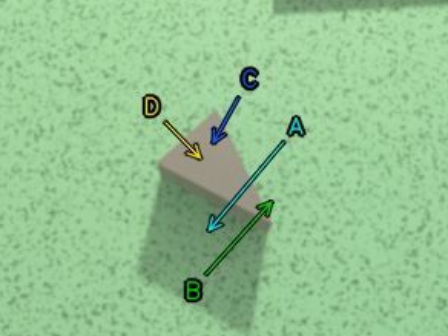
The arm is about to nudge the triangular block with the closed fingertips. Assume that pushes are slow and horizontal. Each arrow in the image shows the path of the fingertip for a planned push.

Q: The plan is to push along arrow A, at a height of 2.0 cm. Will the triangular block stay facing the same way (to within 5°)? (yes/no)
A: no
